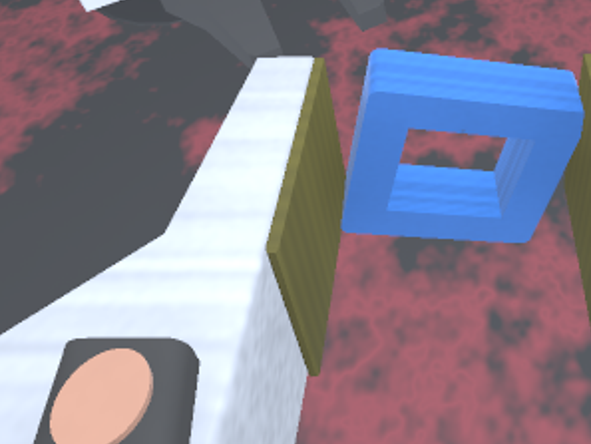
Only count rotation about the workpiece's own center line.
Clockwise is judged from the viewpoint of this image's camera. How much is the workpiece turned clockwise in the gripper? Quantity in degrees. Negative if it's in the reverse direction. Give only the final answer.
14
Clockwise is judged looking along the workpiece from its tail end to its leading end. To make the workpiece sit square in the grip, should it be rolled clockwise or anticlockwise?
Anticlockwise
